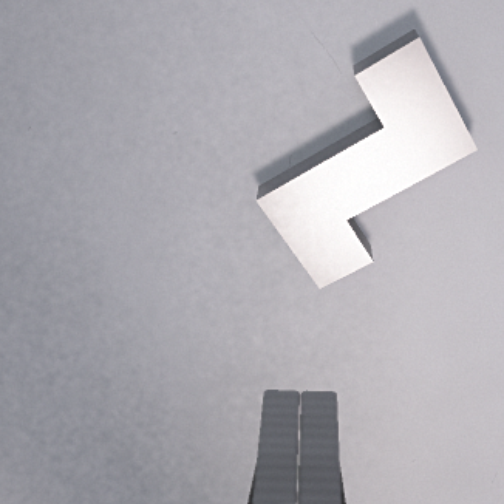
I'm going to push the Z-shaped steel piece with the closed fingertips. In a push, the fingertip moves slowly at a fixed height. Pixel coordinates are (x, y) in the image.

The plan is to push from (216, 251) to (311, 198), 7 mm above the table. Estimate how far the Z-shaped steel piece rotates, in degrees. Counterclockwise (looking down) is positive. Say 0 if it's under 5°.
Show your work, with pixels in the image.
In the image, it goes mostly right.
The center of mass is at (363, 168).
The push's line passes through the center of mass.
Pushing right, through the center of mass, slides it with almost no turn.
Answer: 0
